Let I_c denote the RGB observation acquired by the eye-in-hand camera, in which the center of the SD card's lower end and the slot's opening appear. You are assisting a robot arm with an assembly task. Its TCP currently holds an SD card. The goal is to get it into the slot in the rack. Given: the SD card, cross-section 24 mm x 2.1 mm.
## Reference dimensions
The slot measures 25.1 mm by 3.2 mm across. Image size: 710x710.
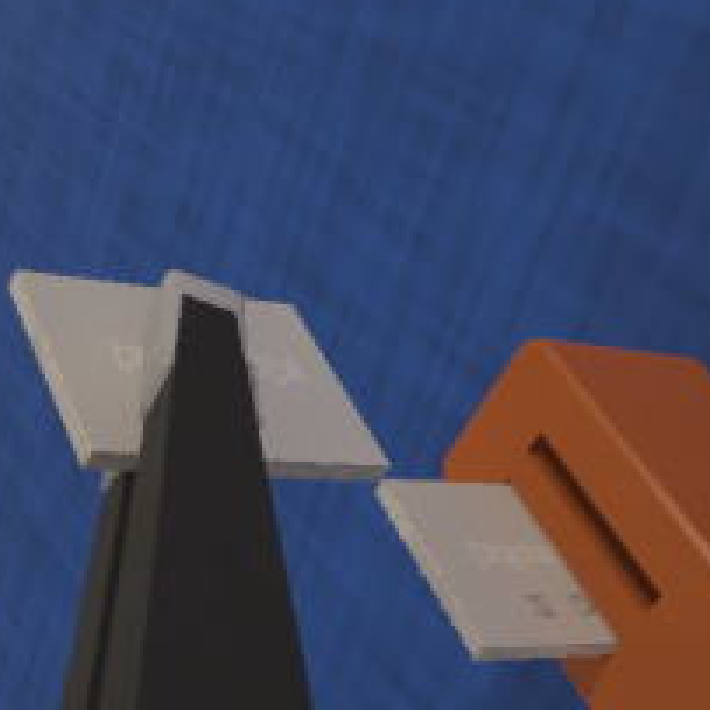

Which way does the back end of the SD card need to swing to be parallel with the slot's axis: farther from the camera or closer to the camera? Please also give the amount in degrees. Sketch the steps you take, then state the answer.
Leading end at x=335, y=388
30 mm back along its center line: x=66, y=365
If it were straight, that would be at x=66, y=365
The difference has a component of 0.0 px closer to the camera
At about 5.0 px/mm, that's 0.0 / 5.0 = 0.0 mm
Its back end leans asin(0.0 / 30) = 0° that way
Answer: 0 degrees

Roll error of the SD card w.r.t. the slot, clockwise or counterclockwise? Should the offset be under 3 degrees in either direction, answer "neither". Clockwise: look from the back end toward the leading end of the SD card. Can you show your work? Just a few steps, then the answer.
Across its leading end, its midline runs from x=330, y=396 to x=340, y=381
Matched to the slot, that would run from x=330, y=396 to x=340, y=381
So it's rolled about 0°
Answer: neither

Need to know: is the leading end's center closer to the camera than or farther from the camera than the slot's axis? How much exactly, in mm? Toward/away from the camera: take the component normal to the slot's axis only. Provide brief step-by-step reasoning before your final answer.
Leading end at x=335, y=388, slot at x=590, y=518
Gap along the axis ≈ 35.1 mm
Pushed straight in, it lands at x=580, y=410
Its miss has a component of 14.3 px farther from the camera
Scale that way ≈ 6.7 px/mm
Offset = 14.3 / 6.7 = 2.1 mm
Answer: farther, 2.1 mm

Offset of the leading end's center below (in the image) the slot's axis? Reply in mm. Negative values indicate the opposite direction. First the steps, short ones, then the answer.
Leading end at x=335, y=388, slot at x=590, y=518
Gap along the axis ≈ 35.1 mm
Pushed straight in, it lands at x=580, y=410
Its miss has a component of 108.0 px up in the image
Scale that way ≈ 8.86 px/mm
Offset = 108.0 / 8.86 = 12.2 mm
Answer: -12.2

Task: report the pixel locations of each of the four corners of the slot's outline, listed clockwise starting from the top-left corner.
x=540, y=431, x=661, y=595, x=644, y=615, x=526, y=450

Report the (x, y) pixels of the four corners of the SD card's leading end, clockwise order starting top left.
x=293, y=304, x=392, y=466, x=382, y=481, x=284, y=320

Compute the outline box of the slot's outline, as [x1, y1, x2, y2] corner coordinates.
[526, 431, 661, 615]

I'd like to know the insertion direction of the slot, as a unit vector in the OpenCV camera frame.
[0.84, 0.09, 0.54]

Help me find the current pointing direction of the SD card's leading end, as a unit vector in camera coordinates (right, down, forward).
[0.84, 0.09, 0.54]

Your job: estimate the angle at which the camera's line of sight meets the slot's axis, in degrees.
43 degrees

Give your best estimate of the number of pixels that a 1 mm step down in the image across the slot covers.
9.0

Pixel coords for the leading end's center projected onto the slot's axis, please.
x=341, y=512

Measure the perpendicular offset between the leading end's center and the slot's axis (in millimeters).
12.4 mm
